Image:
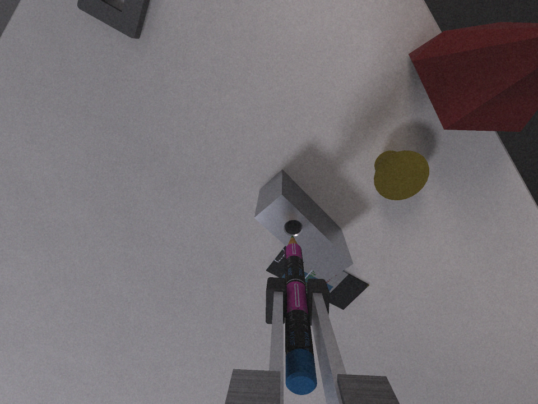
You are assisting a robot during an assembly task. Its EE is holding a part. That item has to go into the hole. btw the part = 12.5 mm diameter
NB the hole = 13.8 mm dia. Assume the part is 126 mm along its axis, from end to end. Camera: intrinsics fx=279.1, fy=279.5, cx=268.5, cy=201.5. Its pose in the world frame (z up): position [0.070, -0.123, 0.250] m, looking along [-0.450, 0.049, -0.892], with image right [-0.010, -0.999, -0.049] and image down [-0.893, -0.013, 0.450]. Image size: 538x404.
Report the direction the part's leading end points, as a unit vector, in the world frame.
[-0.11, 0.00, -0.99]

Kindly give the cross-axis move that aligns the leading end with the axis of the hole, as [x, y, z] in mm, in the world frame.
[6.1, -0.8, 0.0]

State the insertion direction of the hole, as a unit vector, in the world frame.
[0.00, 0.00, -1.00]

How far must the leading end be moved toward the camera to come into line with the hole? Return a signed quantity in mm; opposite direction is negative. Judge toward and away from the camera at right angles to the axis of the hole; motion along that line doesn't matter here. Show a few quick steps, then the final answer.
Leading end at (292, 236), hole at (293, 228)
Gap along the axis ≈ 2.4 mm
Pushed straight in, it lands at (292, 234)
Its miss has a component of 6.3 px away from the camera
Scale that way ≈ 1.03 px/mm
Offset = 6.3 / 1.03 = 6.1 mm
Answer: 6.1

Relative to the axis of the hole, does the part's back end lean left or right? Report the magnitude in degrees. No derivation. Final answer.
0°

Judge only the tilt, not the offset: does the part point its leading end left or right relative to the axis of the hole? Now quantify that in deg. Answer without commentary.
0°

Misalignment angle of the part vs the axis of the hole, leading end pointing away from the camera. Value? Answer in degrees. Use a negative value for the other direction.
6

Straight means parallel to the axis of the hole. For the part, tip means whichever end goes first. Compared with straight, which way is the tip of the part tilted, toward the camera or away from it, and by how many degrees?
Away from the camera, 6°

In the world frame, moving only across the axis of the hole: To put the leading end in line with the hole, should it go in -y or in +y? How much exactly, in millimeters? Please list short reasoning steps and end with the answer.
Move right ≈ 1.2 mm, along [0.07, -1.00, 0.00]
Move away from the camera ≈ -6.1 mm, along [-1.00, -0.07, 0.00]
y: 1.2 × -1.0 + -6.1 × -0.07 = -0.8 mm
Answer: 0.8 mm -y

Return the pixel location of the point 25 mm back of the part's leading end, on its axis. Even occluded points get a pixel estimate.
(293, 252)

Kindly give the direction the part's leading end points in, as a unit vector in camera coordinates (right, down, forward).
[0.05, -0.35, 0.94]

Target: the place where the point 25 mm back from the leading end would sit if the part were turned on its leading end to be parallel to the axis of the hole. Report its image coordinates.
(293, 255)
